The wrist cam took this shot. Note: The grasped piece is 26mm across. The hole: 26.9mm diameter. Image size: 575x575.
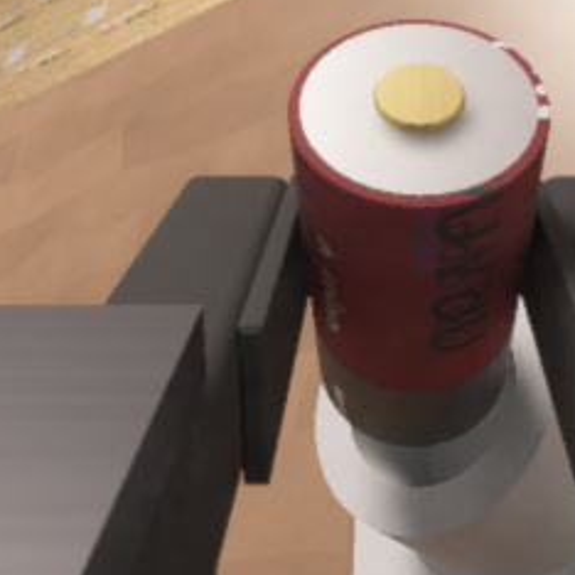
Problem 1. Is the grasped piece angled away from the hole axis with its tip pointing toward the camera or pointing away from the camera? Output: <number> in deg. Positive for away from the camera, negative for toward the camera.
+21

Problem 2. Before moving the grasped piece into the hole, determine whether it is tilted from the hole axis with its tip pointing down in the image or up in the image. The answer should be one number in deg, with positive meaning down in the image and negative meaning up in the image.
+22
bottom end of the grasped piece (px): (413, 354)
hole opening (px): (429, 387)
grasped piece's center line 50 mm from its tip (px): (419, 101)
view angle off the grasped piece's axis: 29°
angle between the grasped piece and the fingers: 59°
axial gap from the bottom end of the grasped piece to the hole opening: 6.5 mm
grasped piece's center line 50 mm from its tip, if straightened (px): (172, 158)
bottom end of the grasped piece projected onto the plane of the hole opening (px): (435, 373)
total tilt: 31°
